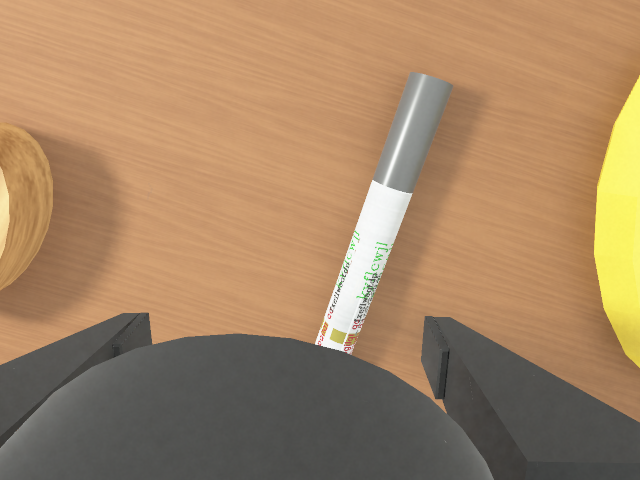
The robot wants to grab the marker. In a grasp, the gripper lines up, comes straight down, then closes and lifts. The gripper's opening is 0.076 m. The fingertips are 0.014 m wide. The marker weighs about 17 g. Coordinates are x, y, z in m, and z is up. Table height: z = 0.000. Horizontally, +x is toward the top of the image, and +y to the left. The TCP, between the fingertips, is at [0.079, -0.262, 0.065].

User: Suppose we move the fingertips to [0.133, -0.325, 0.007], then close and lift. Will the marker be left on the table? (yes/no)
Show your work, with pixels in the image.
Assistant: Open fingertips: [363, 127] and [570, 129]
Their height above the table: 0.007 m
Way in: clear.
The fingers overlap it by 0.010 m from their tips.
Width at the pads: 0.023 m
Once gripped, the pads press on it head-on.
Weight: about 17 g
Center of mass: [366, 256], 0.052 m horizontally from the middle of where it's gripped
The pads can hold that.
Answer: no
